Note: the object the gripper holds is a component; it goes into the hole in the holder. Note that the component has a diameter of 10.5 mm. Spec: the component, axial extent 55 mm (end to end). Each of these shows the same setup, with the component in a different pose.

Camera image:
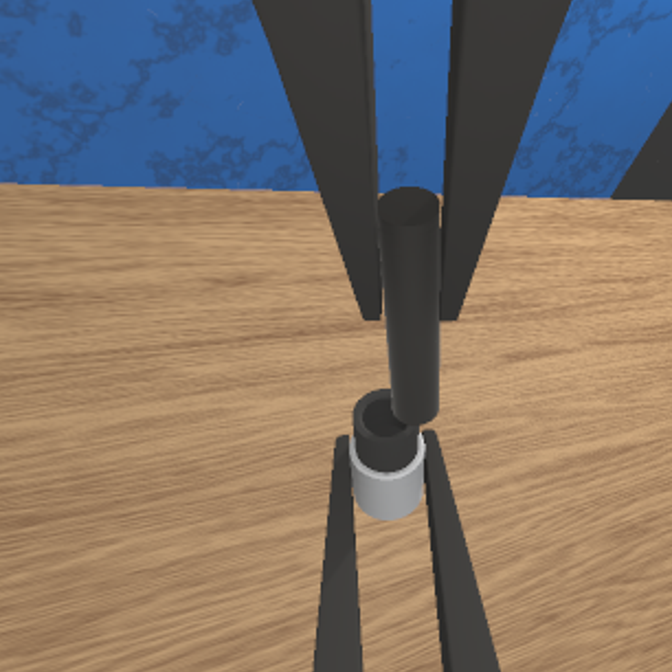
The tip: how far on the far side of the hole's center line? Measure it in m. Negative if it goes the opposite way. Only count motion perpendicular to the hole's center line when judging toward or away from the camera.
0.000
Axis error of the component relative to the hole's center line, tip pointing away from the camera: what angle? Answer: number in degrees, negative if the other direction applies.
0.0
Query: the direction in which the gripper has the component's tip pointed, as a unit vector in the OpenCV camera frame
[0.02, 0.63, 0.78]

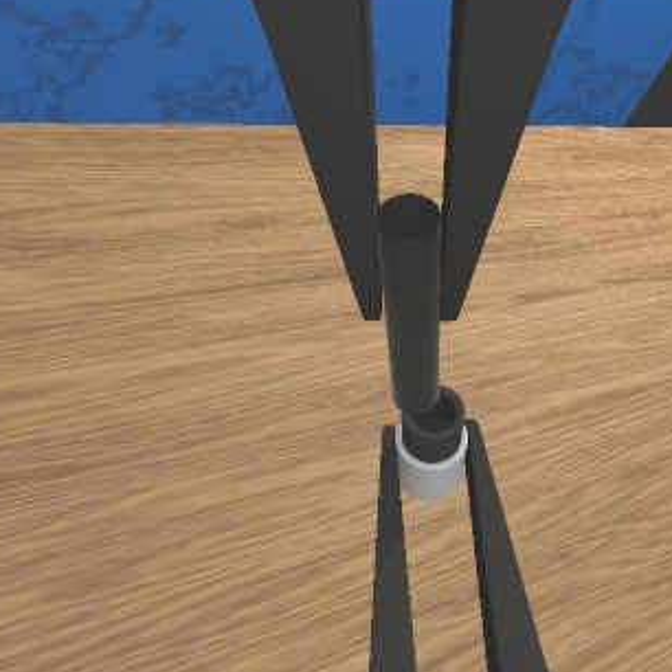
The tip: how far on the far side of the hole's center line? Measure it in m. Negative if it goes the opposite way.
-0.001
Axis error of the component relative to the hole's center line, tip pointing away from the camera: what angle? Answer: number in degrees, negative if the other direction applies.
-0.5
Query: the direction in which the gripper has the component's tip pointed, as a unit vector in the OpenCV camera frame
[0.02, 0.54, 0.84]

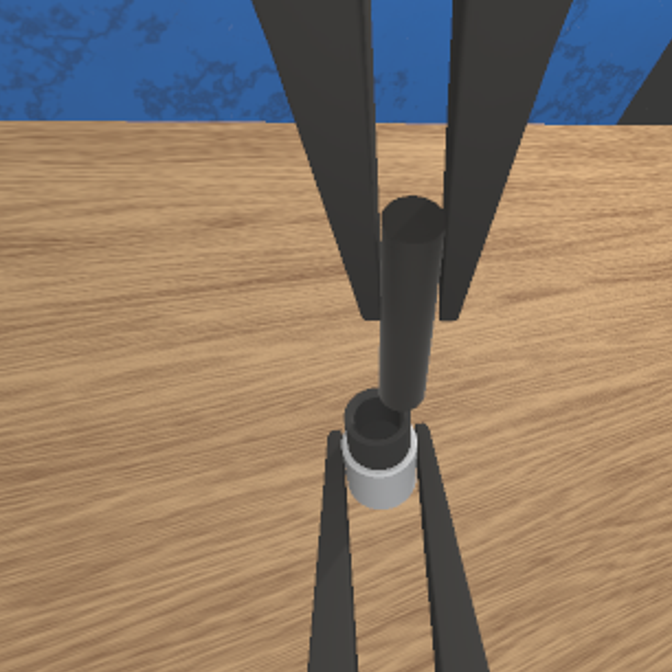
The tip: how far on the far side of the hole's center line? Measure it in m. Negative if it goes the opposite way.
+0.005
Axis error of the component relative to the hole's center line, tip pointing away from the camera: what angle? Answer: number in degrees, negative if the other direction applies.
+1.2
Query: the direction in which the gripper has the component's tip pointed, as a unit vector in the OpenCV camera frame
[-0.05, 0.52, 0.85]

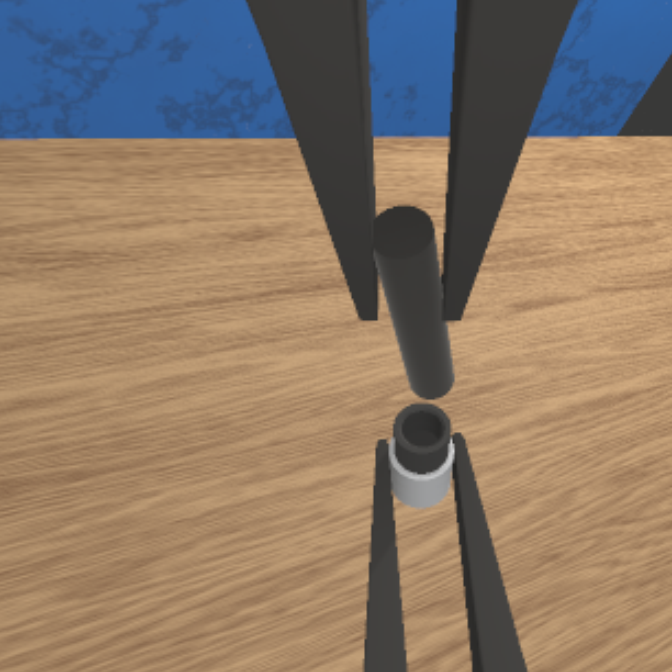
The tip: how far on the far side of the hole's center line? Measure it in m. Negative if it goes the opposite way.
-0.002
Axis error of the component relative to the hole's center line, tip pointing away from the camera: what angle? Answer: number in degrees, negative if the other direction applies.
+7.3
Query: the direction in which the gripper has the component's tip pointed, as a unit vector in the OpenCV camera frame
[0.11, 0.42, 0.90]

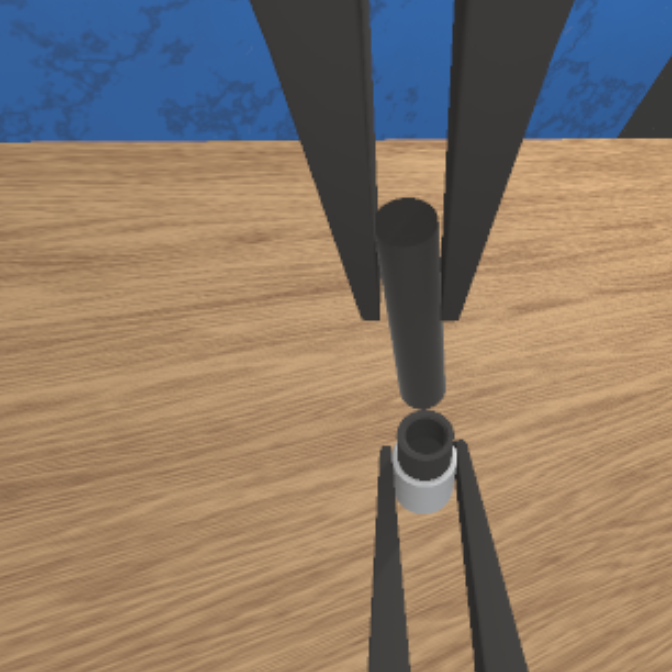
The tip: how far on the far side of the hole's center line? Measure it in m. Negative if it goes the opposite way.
-0.003
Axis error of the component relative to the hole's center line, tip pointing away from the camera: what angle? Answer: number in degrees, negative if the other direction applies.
+2.4
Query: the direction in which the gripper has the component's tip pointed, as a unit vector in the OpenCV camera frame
[0.06, 0.50, 0.86]

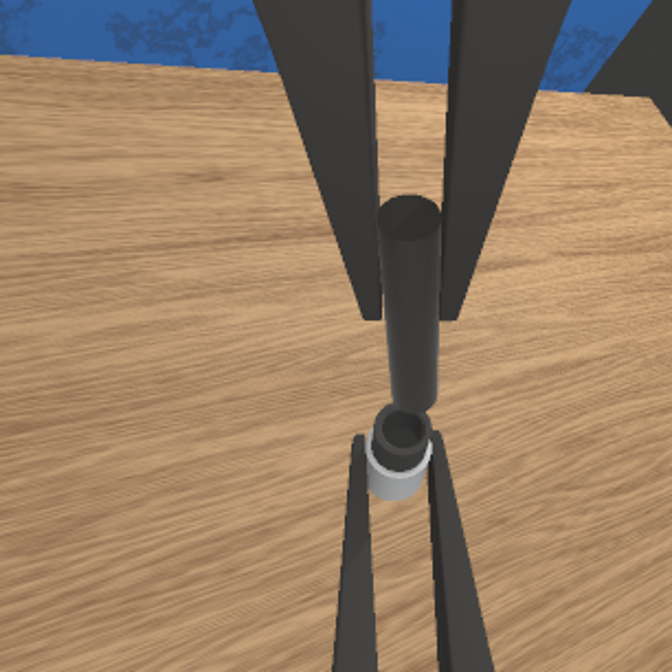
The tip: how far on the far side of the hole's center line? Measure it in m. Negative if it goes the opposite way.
-0.002
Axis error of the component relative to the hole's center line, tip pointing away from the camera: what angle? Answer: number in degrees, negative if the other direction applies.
-3.6
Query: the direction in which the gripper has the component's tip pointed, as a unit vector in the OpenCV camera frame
[0.02, 0.53, 0.85]

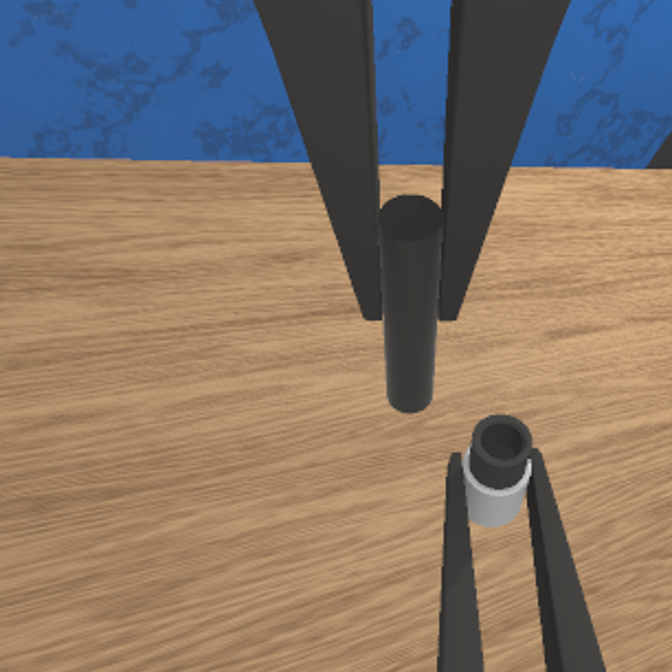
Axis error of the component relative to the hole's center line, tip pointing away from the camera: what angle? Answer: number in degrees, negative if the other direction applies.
+2.6
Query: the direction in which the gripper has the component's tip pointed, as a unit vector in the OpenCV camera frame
[-0.01, 0.53, 0.85]

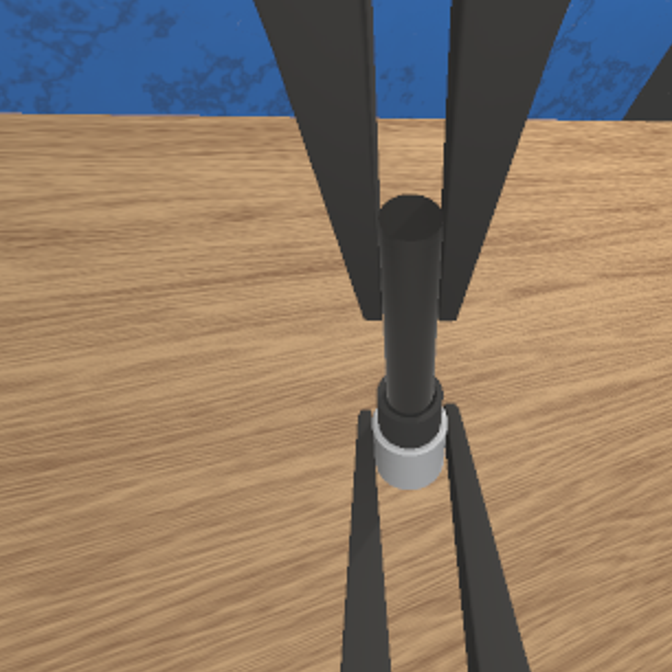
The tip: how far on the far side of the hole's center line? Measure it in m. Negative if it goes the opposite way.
0.000
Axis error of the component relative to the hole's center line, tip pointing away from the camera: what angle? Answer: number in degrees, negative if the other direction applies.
0.0
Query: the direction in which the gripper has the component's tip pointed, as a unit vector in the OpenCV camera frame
[-0.01, 0.53, 0.85]
